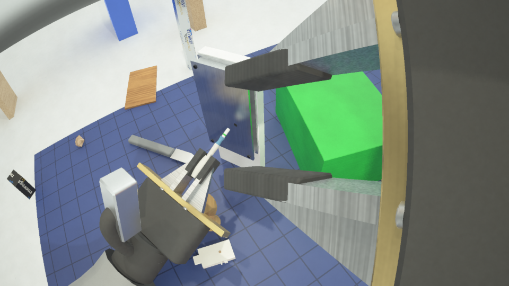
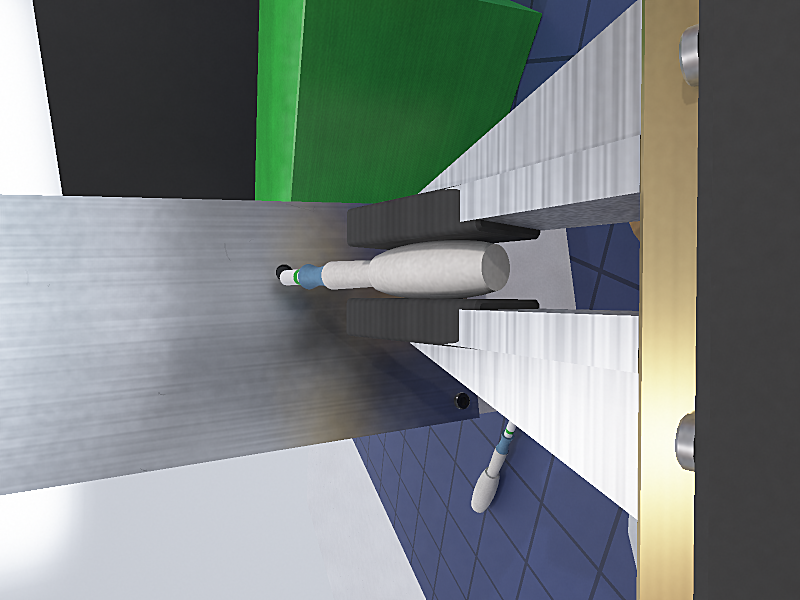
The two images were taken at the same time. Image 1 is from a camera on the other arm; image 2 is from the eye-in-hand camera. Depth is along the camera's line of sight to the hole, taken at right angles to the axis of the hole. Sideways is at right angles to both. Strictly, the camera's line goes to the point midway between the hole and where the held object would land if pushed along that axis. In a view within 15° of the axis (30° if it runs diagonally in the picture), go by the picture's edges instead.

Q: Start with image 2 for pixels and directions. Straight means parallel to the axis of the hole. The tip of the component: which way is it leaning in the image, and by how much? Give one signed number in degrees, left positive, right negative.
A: 21°
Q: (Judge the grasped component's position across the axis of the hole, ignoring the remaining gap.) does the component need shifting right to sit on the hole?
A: yes
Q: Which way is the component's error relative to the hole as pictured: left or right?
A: Left
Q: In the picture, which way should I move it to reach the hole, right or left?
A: right
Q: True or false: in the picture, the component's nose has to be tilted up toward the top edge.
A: False
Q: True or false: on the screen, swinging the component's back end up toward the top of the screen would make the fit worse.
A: False
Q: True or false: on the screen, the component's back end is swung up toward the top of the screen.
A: False
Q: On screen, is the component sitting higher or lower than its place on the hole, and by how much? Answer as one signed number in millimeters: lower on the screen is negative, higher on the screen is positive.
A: -2.9 mm
